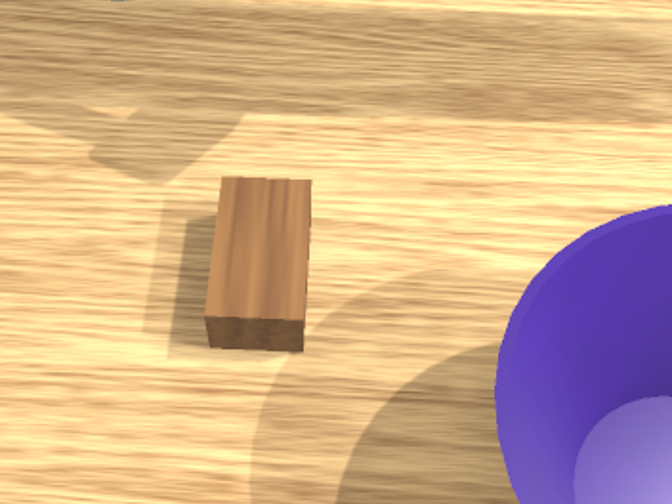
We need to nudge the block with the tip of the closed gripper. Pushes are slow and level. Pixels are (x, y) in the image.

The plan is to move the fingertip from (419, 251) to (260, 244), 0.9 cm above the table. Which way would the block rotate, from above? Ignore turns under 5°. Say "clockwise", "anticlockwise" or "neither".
anticlockwise
